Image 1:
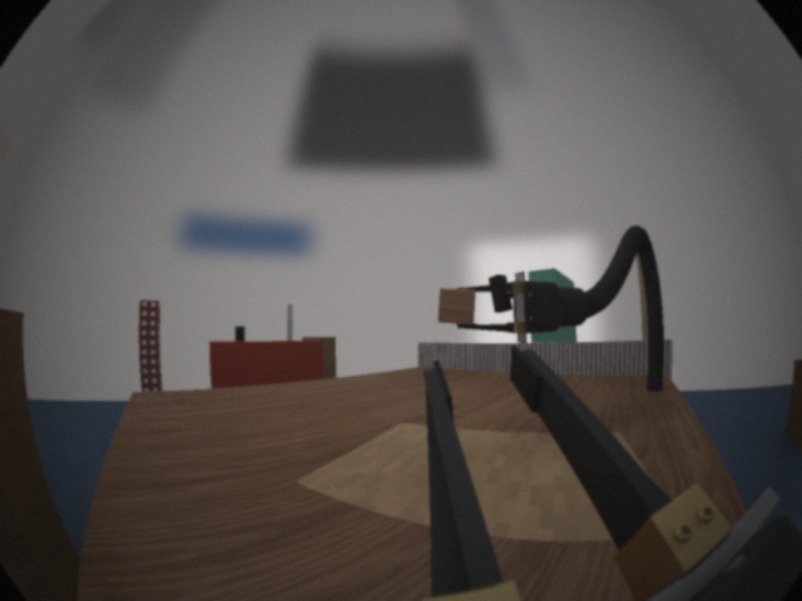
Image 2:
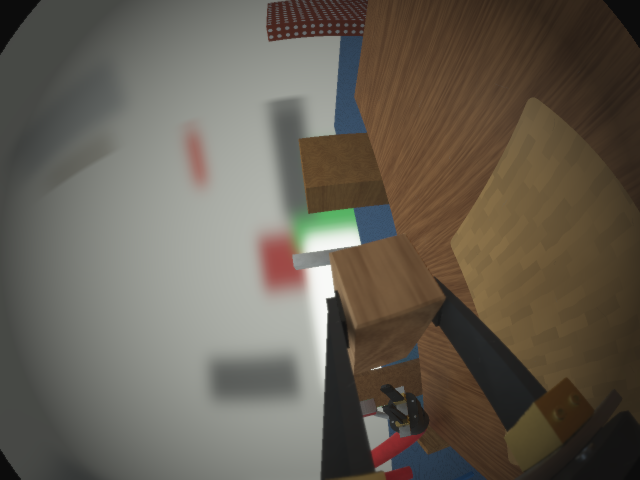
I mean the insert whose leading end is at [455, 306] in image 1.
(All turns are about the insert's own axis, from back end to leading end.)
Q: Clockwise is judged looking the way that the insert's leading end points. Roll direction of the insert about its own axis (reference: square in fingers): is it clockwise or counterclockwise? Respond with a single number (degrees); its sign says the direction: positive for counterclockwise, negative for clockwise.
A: 6

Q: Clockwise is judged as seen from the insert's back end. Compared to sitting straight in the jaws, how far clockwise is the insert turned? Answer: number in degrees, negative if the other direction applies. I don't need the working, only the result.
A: -6
